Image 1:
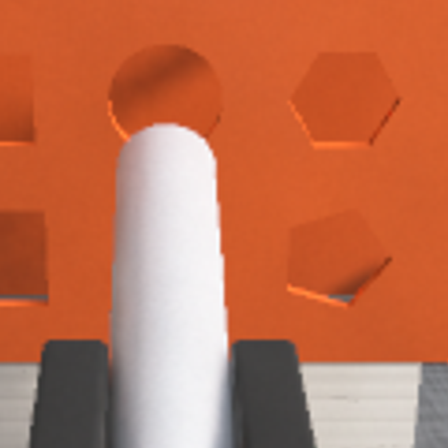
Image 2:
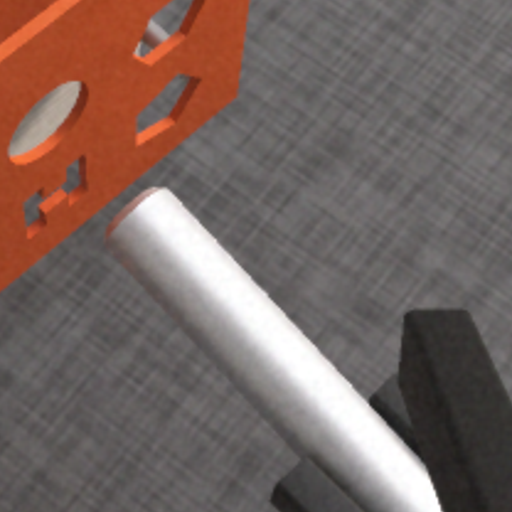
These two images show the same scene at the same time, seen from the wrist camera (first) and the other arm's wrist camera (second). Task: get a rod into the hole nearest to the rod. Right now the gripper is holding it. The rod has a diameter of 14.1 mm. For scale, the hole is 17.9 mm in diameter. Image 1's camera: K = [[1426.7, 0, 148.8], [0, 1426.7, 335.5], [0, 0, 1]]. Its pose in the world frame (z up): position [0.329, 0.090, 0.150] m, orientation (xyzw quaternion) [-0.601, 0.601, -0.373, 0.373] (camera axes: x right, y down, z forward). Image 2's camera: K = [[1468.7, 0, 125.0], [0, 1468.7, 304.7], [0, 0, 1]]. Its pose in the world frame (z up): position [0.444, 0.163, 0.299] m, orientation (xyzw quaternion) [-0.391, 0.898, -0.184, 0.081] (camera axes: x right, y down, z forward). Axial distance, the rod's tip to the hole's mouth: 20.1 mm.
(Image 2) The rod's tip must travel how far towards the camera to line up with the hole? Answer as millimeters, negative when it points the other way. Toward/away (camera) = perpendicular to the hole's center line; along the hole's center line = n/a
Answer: 2.9

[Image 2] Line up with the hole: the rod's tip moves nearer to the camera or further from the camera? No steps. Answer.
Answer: nearer

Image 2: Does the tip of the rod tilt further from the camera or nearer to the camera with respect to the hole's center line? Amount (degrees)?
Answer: nearer, 9°

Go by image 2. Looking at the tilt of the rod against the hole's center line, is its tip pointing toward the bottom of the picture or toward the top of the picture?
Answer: up

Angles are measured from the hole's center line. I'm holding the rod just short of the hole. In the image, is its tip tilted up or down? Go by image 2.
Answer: Up
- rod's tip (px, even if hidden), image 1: (165, 162)
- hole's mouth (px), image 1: (165, 100)
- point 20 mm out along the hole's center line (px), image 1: (167, 141)
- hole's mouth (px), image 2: (48, 122)
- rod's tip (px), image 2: (129, 210)
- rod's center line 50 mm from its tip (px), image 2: (337, 434)
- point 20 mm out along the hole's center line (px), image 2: (130, 200)
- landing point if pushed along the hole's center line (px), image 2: (48, 133)
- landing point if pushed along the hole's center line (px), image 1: (164, 119)

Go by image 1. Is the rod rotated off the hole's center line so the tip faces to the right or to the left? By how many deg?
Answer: 0°
